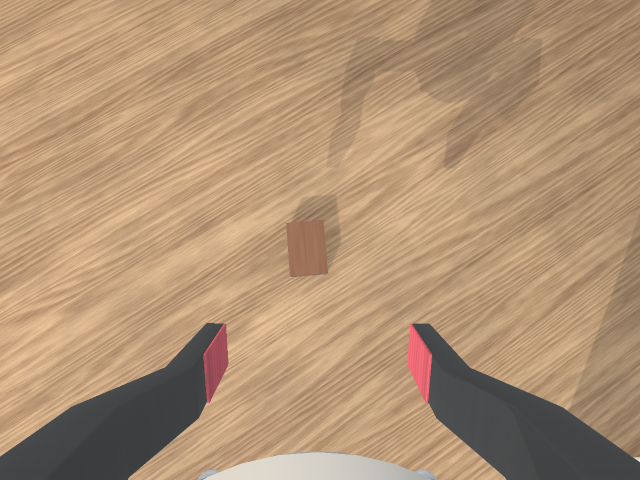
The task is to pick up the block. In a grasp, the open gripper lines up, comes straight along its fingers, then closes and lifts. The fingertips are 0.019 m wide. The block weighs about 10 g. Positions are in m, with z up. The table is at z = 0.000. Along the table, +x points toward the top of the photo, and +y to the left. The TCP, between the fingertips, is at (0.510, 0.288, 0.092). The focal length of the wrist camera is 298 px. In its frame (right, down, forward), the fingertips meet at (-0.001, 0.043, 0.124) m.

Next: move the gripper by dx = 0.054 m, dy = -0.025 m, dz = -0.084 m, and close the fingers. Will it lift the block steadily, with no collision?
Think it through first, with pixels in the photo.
Open fingertips: (300, 243) and (405, 244)
Their height above the table: 0.008 m
Way in: a finger hits the block at (288, 260).
Answer: No.
